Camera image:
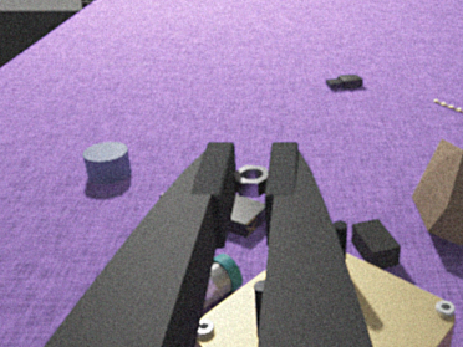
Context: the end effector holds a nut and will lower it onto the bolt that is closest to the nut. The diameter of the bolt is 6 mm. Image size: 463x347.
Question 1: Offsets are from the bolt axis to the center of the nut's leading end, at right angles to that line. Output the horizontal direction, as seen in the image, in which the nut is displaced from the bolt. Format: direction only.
left
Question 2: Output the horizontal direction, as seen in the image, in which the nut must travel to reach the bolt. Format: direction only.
right
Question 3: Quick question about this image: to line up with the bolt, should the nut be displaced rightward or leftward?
It should be displaced rightward.
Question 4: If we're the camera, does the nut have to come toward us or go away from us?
toward us
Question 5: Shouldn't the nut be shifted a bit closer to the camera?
Yes
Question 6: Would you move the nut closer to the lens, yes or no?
Yes
